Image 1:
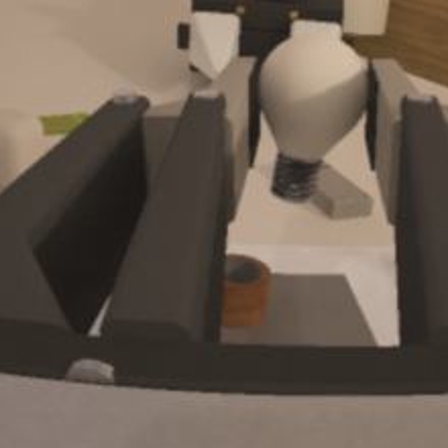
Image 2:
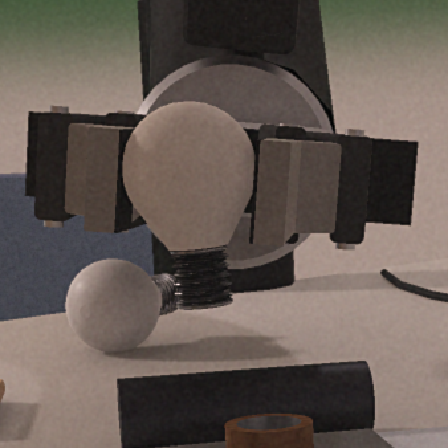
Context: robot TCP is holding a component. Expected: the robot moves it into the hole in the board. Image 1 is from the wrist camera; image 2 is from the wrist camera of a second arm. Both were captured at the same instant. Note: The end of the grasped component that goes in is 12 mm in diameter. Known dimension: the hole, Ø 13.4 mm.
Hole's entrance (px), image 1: (237, 270)
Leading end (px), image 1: (292, 194)
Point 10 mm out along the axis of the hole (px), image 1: (240, 237)
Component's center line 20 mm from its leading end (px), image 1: (307, 119)
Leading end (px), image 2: (205, 305)
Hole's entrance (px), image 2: (268, 422)
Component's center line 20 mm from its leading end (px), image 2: (193, 206)
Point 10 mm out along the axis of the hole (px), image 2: (266, 374)
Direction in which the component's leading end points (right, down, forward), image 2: [0.10, 0.98, 0.17]
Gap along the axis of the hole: 2.46 cm
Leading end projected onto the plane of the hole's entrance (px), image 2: (212, 423)
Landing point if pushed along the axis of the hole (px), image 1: (280, 278)
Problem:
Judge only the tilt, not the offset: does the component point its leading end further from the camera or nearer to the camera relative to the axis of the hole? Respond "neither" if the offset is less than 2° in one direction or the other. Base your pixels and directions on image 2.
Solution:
neither
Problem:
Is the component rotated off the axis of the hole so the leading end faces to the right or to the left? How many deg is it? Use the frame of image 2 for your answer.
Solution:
3° right
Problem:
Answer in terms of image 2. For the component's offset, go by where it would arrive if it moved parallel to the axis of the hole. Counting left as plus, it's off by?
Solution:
11.7 mm
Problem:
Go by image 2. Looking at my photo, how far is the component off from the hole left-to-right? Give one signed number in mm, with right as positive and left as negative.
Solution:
-11.7 mm
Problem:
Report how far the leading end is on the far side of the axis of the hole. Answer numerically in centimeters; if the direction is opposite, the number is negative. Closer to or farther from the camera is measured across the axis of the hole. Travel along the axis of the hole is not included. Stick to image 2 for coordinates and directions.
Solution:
0.17
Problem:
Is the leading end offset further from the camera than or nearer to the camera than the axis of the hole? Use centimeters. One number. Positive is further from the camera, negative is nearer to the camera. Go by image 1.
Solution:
-0.13
